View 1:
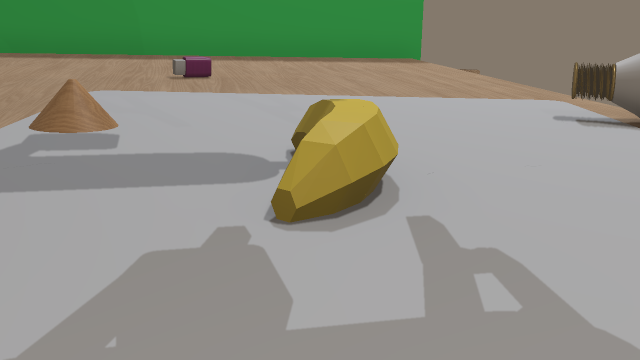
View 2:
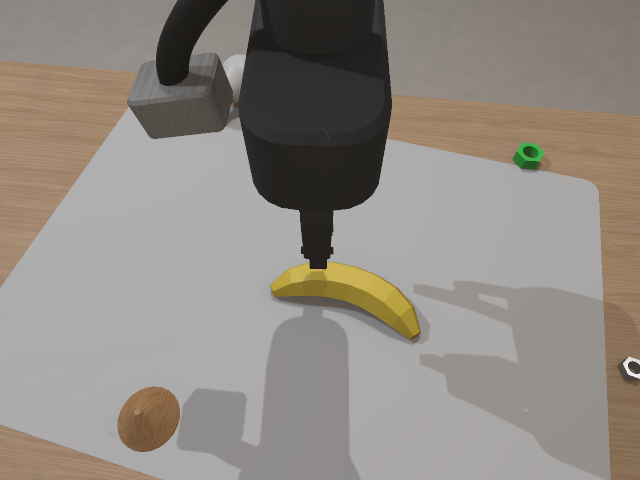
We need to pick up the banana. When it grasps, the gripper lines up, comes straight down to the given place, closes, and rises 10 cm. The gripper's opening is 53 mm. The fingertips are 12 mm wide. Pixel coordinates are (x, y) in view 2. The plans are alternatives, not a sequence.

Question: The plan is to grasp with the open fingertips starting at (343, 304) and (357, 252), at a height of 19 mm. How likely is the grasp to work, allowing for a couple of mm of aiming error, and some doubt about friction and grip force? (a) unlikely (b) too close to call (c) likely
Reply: b

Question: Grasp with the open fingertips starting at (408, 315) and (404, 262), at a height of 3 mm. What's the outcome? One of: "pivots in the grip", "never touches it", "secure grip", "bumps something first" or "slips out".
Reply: bumps something first

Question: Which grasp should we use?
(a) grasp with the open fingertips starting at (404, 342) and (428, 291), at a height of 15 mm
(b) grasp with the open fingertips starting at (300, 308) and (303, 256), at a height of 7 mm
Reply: (b)

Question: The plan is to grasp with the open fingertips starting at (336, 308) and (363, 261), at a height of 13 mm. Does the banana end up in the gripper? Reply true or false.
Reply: true

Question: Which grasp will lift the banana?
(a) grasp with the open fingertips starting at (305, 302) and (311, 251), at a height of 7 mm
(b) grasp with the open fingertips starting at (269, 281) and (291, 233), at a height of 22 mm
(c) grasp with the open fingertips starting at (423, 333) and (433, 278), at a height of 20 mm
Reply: (a)

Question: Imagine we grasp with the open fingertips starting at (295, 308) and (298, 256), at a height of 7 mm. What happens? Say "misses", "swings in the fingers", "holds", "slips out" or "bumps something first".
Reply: holds

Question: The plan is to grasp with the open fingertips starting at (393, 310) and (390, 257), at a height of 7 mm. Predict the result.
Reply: A finger hits the banana on the way in.
